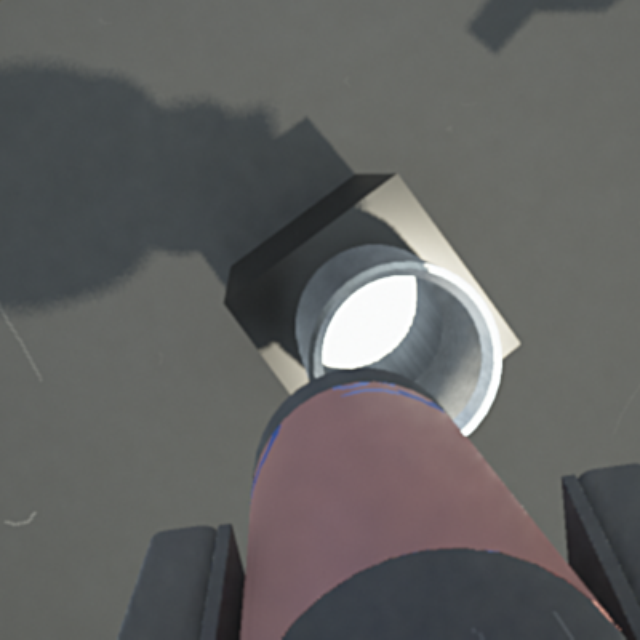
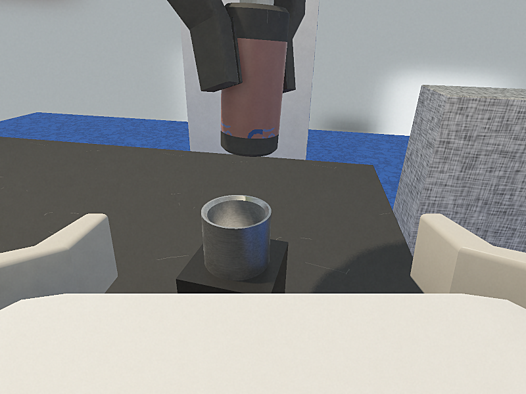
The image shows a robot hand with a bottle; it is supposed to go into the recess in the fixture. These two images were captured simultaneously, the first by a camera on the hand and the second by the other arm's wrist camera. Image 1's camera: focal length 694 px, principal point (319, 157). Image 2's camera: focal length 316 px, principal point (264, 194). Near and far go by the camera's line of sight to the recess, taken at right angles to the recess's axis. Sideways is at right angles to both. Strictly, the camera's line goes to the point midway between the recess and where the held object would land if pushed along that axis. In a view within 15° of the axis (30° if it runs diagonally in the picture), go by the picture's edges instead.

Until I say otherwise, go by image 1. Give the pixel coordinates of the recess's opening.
(405, 360)

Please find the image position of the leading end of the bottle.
(358, 469)

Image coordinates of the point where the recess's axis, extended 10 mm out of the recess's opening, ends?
(417, 374)

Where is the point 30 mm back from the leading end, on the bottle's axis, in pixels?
(390, 575)

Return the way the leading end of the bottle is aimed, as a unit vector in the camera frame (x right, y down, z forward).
[-0.07, 0.05, 1.00]

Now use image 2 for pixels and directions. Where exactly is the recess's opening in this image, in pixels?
(236, 210)

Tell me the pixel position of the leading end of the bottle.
(249, 148)

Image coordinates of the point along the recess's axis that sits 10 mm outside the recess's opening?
(236, 194)

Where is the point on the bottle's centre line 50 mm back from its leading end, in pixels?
(253, 54)

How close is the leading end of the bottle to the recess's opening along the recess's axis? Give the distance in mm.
32 mm

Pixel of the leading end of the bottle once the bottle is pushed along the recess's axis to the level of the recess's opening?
(248, 198)

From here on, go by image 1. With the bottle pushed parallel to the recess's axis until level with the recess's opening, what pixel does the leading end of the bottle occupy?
(333, 402)

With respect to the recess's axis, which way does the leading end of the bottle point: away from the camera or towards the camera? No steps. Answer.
away

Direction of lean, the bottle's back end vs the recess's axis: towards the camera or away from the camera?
towards

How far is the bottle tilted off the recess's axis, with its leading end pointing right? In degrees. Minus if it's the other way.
1

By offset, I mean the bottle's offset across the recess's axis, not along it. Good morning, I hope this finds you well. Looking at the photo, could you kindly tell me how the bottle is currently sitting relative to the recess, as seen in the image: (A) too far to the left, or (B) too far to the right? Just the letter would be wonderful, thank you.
A

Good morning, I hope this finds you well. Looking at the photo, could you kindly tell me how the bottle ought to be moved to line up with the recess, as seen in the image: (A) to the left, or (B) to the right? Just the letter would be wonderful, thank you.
B

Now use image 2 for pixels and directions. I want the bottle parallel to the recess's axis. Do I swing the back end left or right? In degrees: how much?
left, 3°
